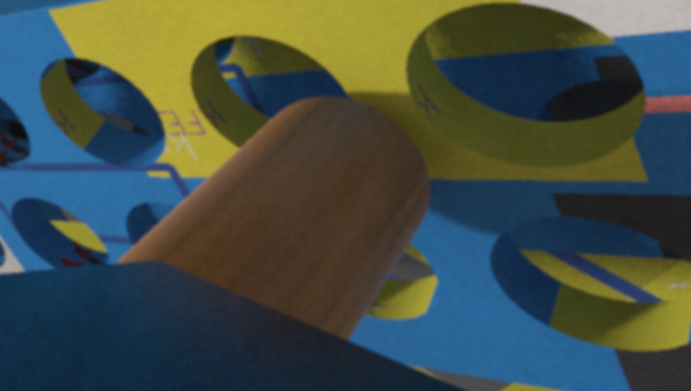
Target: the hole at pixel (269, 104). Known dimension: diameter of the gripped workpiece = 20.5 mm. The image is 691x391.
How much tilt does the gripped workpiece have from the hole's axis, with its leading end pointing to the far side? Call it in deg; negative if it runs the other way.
18
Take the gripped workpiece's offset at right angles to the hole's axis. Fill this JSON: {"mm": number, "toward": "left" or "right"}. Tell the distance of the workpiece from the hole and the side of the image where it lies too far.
{"mm": 11.3, "toward": "right"}
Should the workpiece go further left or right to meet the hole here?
left
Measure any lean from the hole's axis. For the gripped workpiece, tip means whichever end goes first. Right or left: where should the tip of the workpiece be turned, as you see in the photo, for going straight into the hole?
left
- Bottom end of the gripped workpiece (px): [339, 176]
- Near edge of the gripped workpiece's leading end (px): [382, 113]
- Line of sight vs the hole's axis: 48 degrees
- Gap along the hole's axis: 5.1 mm
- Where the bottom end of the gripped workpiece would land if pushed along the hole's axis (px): [353, 147]
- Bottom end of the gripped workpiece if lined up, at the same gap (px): [253, 130]
